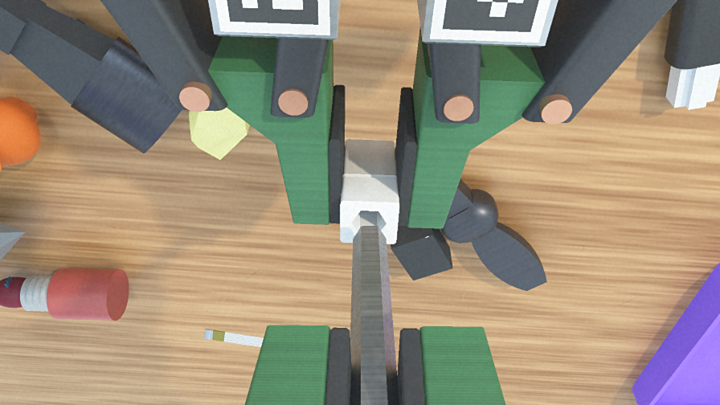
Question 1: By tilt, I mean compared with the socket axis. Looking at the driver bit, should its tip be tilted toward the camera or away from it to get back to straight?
toward
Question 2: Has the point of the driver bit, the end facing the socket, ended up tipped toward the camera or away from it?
Away from it
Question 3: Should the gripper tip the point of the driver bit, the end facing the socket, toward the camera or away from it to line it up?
Toward the camera
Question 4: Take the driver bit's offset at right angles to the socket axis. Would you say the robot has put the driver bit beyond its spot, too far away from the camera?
No
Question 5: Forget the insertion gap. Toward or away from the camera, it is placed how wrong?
Too much toward the camera
